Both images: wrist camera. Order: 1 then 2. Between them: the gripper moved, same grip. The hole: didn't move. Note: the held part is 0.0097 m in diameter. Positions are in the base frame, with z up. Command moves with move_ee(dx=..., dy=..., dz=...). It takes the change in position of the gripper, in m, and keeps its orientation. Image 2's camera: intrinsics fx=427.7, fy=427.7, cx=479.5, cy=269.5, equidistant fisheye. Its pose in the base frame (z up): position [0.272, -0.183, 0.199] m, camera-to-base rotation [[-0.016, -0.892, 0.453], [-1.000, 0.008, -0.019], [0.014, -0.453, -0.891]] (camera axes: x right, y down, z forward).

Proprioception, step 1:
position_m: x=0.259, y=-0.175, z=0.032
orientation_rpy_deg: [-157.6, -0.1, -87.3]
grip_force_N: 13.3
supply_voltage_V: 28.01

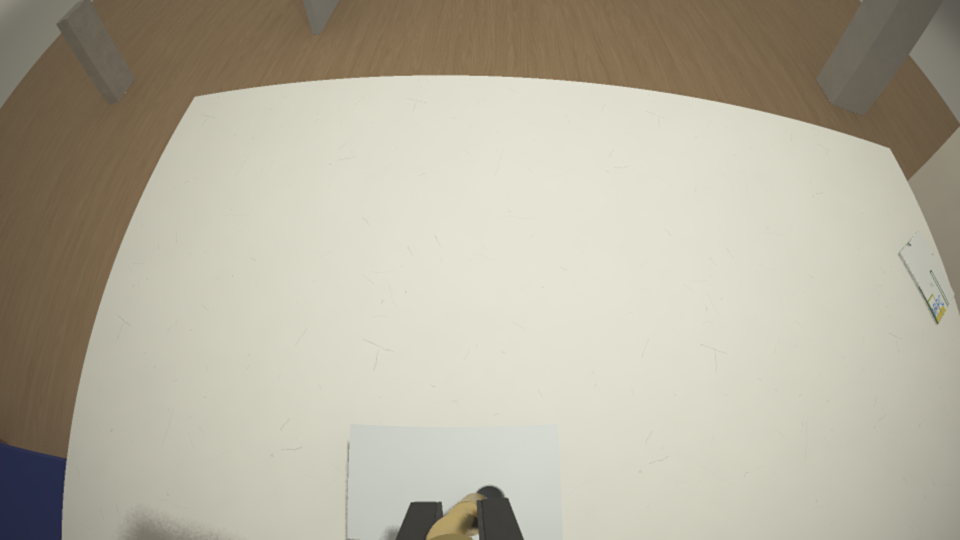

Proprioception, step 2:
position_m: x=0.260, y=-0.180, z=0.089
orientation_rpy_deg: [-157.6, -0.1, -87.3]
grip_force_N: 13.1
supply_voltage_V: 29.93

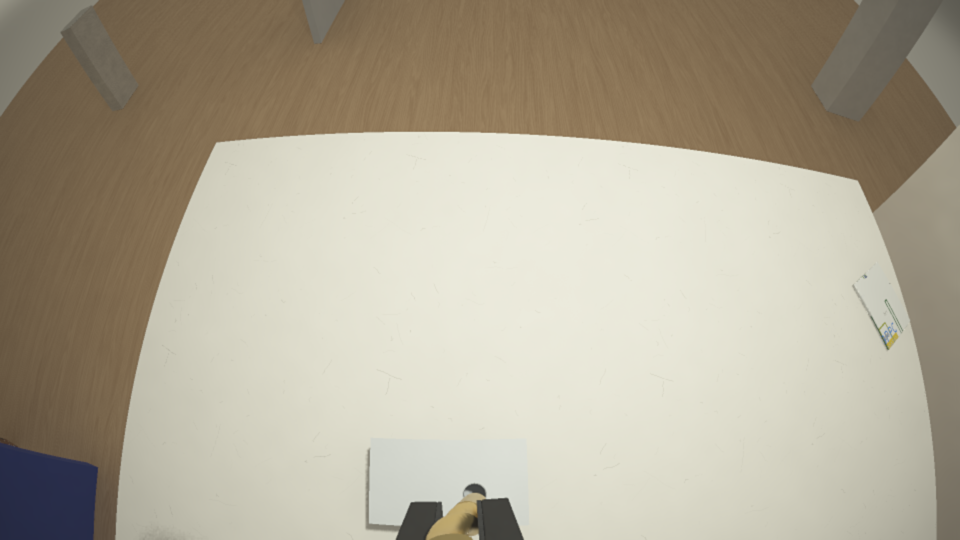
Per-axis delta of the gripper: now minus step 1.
x=0.001, y=-0.005, z=0.057
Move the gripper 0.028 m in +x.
move_ee(dx=0.028, dy=0.000, dz=0.000)
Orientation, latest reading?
[-157.6, -0.1, -87.3]
